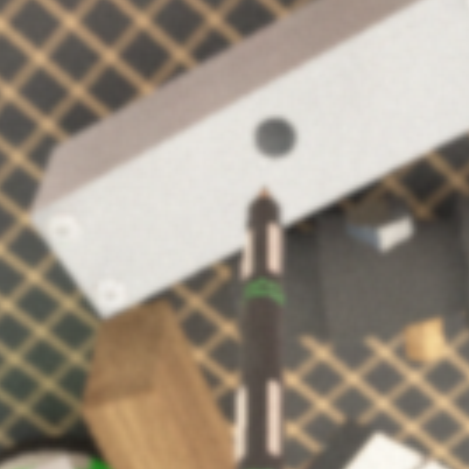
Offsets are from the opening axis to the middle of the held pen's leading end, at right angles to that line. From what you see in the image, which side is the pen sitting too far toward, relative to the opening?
The left
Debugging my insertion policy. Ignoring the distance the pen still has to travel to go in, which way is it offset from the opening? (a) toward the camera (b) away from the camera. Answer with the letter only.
b
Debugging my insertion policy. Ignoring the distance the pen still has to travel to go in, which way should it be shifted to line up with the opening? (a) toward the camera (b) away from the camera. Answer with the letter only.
a
